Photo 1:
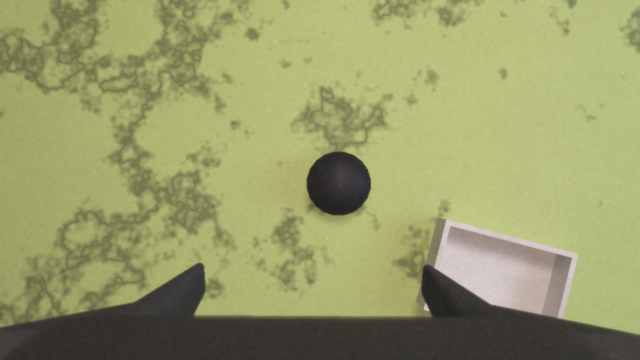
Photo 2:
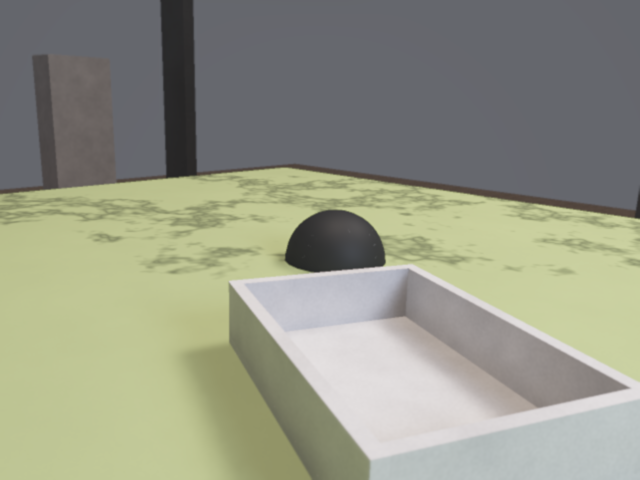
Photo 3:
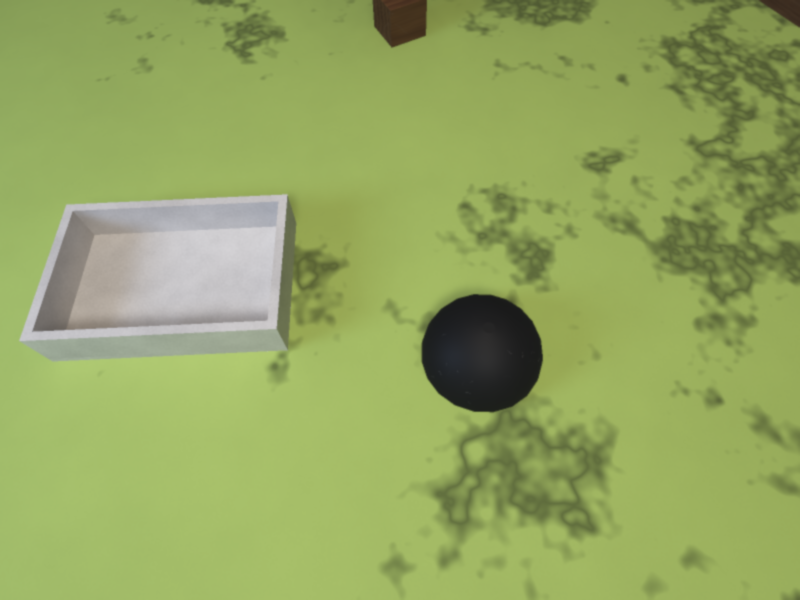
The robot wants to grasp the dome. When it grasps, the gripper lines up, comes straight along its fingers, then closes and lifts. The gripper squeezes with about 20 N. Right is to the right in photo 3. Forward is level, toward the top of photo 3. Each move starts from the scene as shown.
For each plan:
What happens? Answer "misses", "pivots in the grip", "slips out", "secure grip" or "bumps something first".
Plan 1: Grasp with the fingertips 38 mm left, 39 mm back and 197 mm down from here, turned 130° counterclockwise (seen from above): bumps something first
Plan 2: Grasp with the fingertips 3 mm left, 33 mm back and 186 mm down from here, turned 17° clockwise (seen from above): slips out
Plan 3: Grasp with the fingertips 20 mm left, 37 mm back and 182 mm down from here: slips out
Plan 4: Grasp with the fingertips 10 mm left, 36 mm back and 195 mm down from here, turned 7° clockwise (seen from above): secure grip
